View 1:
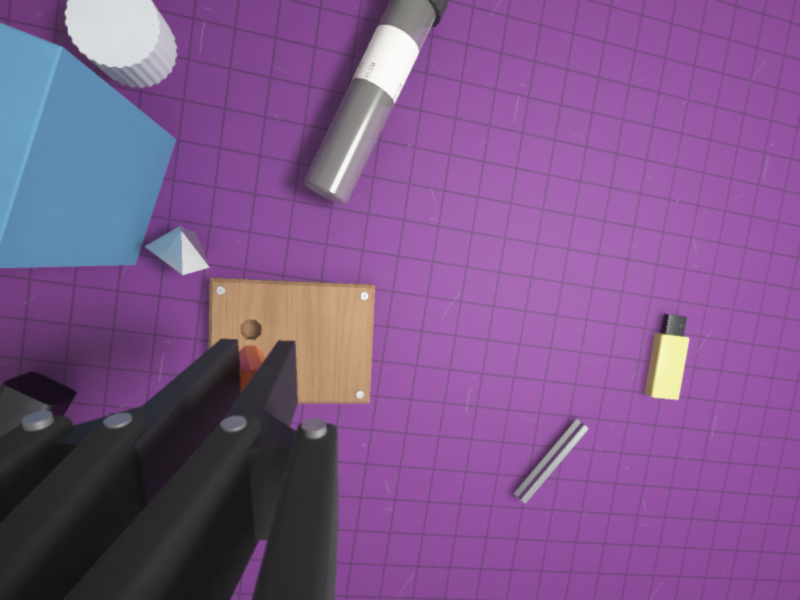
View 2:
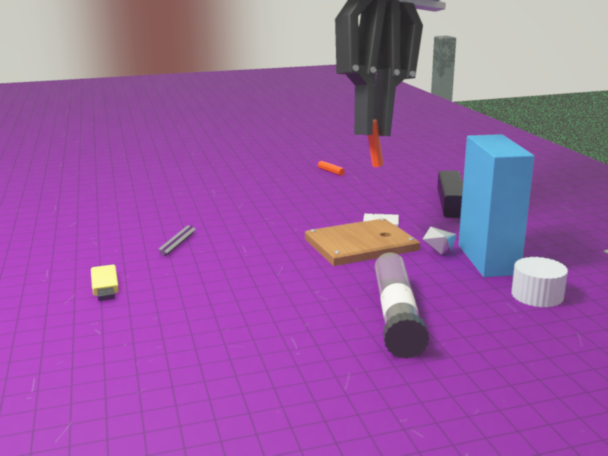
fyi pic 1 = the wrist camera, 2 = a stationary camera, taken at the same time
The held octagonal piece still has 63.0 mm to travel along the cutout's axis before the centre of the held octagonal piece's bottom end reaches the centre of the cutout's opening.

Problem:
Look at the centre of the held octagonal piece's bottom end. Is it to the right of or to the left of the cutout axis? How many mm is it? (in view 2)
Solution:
8.3 mm left

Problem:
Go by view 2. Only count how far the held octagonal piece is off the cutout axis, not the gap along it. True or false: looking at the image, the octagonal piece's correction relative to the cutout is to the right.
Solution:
True

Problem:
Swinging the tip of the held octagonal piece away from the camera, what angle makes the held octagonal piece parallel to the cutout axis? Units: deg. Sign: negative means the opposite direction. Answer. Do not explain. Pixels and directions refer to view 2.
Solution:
-6

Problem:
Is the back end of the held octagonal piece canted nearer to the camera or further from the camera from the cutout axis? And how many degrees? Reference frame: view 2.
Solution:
6° nearer

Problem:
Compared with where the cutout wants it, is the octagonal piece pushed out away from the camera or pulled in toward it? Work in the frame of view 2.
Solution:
Pulled in

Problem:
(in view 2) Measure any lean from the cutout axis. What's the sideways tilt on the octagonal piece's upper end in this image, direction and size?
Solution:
Left, 10°
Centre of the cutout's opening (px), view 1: (250, 329)
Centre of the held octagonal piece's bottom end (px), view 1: (250, 357)
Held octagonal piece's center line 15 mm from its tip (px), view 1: (252, 366)
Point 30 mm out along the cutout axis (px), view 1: (239, 340)
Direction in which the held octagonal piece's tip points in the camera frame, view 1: [-0.36, -0.08, 0.93]
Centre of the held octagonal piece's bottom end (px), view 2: (378, 165)
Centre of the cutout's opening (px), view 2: (385, 234)
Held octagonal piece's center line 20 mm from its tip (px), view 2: (374, 142)
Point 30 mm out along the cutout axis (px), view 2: (386, 201)
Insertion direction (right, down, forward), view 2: [0.01, 0.93, 0.37]
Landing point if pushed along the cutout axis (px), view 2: (375, 236)
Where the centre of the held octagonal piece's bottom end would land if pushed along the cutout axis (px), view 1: (270, 330)

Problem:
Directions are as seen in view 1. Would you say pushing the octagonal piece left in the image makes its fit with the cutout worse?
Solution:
No

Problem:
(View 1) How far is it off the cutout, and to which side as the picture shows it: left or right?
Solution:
9.4 mm to the right

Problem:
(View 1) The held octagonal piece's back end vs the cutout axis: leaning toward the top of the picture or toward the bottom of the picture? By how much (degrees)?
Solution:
0°
